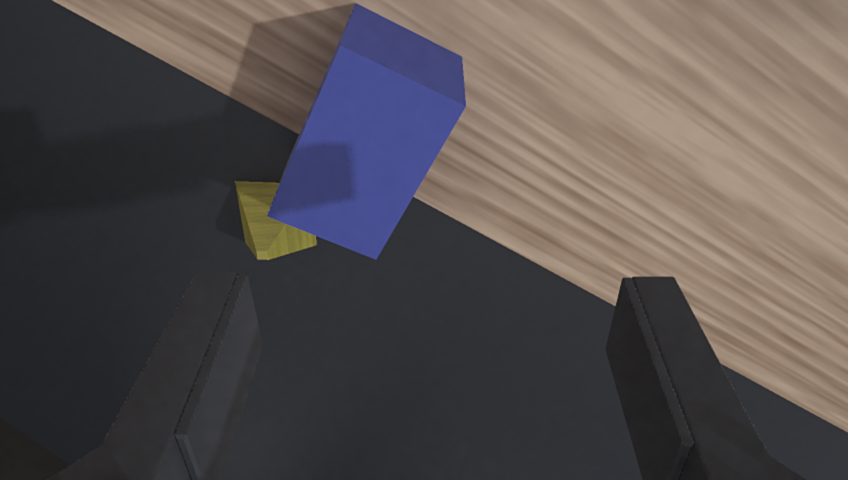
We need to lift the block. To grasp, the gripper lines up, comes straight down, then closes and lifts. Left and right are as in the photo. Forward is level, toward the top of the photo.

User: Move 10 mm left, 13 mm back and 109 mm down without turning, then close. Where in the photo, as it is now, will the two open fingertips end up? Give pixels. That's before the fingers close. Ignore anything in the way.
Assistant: (303, 131) and (512, 132)

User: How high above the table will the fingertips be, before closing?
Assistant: 22 mm

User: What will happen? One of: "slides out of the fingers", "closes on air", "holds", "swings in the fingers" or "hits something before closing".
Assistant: hits something before closing

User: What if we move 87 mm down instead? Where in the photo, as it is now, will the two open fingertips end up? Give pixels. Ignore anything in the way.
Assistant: (317, 125) and (553, 127)

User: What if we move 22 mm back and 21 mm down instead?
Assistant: (287, 316) and (579, 320)

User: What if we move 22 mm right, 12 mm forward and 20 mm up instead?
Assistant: (343, 341) and (777, 346)

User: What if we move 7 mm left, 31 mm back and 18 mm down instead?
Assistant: (262, 348) and (550, 352)

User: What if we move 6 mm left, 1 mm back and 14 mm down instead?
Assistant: (243, 273) and (570, 277)

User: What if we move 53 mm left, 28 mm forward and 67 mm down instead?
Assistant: (101, 65) and (379, 66)

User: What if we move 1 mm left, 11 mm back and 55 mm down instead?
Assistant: (301, 209) and (562, 211)

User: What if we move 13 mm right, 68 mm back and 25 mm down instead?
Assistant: (350, 417) and (598, 421)
